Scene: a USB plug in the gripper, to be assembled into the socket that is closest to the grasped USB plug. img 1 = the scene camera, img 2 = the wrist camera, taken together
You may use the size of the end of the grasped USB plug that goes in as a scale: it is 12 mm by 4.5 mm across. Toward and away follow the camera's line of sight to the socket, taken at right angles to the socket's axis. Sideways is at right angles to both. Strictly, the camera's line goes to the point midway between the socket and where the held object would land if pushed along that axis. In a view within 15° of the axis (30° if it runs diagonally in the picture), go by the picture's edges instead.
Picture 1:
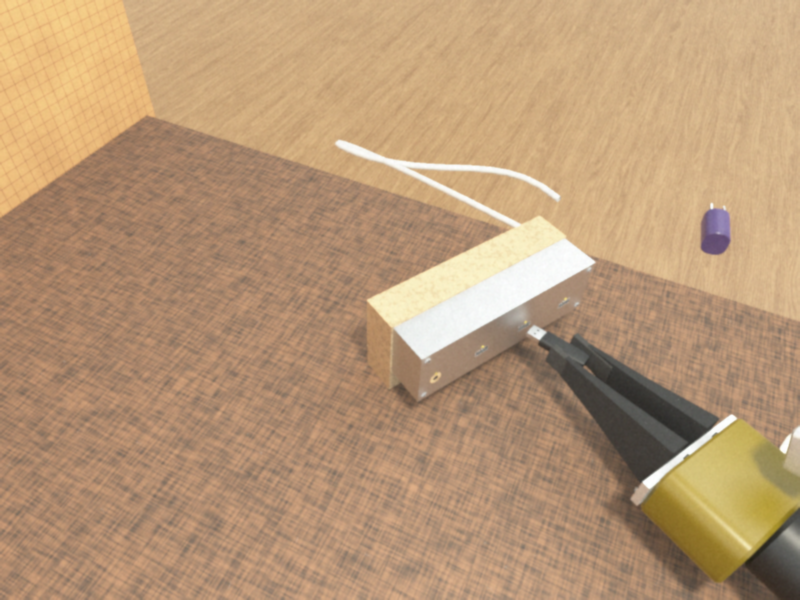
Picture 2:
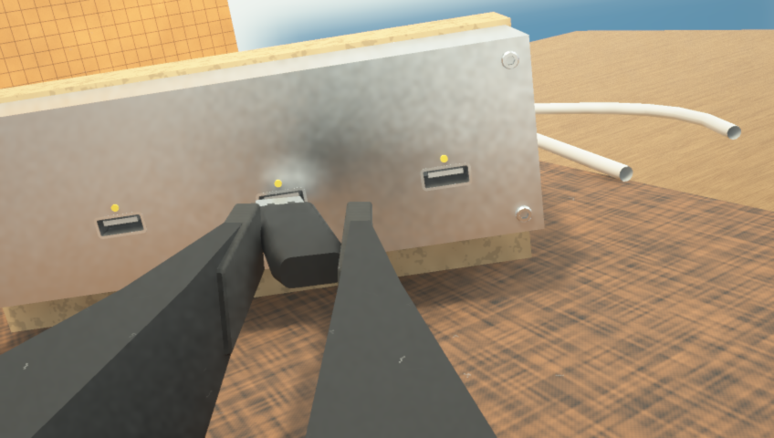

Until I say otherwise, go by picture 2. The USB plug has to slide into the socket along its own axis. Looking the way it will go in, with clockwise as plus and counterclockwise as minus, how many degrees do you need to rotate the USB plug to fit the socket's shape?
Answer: -8°
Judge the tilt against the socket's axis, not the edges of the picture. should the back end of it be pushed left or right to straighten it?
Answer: left
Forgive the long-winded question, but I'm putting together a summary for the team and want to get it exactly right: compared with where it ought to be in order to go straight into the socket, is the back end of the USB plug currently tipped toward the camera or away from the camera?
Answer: Toward
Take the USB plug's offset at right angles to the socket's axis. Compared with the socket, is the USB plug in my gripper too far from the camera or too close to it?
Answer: It's too close to the camera.
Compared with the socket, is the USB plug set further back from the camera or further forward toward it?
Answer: Further forward
